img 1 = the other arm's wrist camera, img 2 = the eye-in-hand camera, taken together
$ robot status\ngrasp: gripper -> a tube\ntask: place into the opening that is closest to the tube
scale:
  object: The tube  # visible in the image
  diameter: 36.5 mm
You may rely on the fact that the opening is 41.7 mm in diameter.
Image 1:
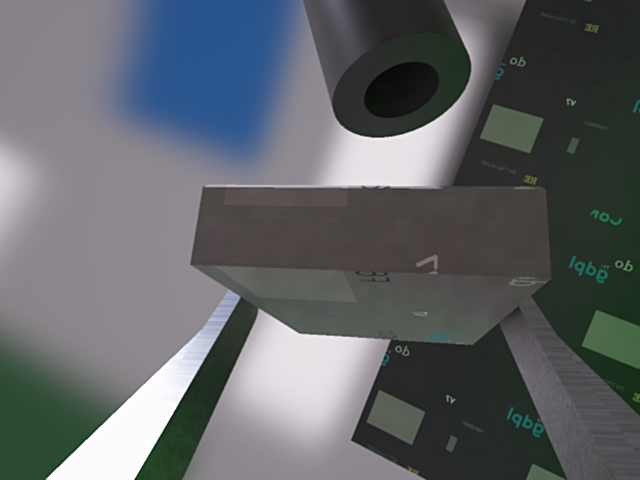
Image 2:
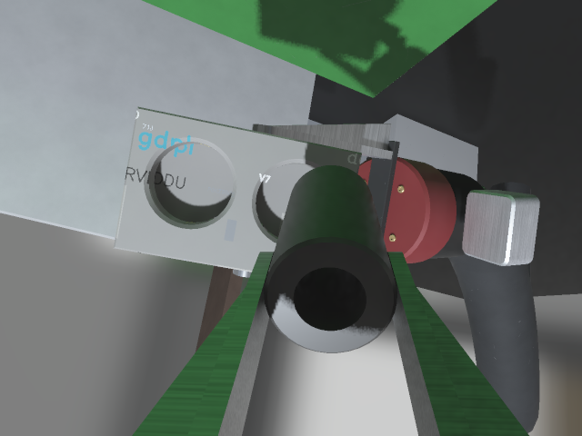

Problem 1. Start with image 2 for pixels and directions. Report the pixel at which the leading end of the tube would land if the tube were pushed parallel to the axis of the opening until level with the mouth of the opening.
(319, 202)

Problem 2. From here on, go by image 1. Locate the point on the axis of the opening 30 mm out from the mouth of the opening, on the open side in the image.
(390, 126)

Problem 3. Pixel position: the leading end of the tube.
(401, 91)

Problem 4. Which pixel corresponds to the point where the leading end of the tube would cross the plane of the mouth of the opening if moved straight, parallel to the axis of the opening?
(397, 213)

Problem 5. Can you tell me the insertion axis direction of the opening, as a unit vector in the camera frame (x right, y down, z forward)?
[-0.08, 0.95, -0.30]

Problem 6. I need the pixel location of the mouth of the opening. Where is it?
(385, 228)

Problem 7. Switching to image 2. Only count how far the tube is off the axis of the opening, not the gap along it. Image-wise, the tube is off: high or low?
High

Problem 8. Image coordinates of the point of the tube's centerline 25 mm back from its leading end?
(330, 226)

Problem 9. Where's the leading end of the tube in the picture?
(330, 205)

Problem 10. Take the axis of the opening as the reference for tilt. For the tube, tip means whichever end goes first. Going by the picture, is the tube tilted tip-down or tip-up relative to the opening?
tip-up

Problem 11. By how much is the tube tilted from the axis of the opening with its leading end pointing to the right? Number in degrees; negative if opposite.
10

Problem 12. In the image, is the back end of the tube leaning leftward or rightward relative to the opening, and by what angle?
Leftward, 10°

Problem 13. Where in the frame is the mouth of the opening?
(296, 203)

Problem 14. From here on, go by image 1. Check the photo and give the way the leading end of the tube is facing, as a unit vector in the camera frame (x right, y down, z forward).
[0.20, 0.87, -0.44]
